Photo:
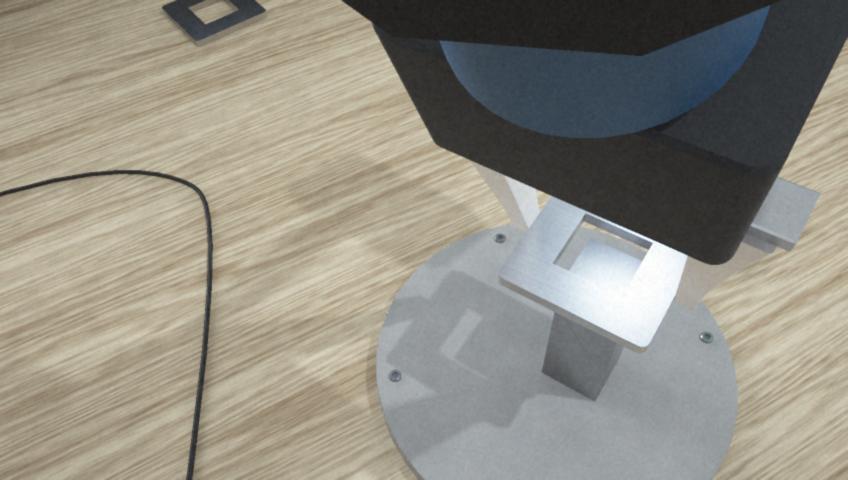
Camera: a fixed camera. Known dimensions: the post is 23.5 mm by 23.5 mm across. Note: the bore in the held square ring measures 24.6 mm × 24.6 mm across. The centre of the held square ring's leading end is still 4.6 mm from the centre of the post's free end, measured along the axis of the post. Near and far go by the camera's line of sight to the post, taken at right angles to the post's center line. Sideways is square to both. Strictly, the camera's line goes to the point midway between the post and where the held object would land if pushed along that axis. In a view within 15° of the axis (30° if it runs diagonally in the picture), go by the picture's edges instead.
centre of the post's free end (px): (607, 275)
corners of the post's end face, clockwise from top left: (591, 237), (654, 266), (626, 316), (560, 283)
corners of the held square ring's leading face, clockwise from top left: (566, 181), (704, 239), (643, 356), (495, 282)
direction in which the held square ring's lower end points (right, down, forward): [0.06, 0.60, 0.80]
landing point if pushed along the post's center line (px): (598, 269)

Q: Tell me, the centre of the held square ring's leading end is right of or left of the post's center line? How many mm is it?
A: left, 3.4 mm

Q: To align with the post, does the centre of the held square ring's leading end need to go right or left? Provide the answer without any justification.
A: right

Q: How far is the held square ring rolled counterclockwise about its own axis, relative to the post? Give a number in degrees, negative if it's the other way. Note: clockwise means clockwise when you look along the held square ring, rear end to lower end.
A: 0

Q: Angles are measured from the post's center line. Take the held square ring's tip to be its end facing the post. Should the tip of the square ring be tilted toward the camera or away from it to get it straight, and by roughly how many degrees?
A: Toward the camera, 3°

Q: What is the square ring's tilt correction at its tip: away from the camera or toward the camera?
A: The tip needs 3° toward the camera.

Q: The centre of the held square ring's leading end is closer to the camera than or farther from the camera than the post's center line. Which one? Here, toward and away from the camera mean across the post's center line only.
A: farther

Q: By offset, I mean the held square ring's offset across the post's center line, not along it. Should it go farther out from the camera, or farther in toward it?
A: Farther in toward the camera, 1.5 mm.
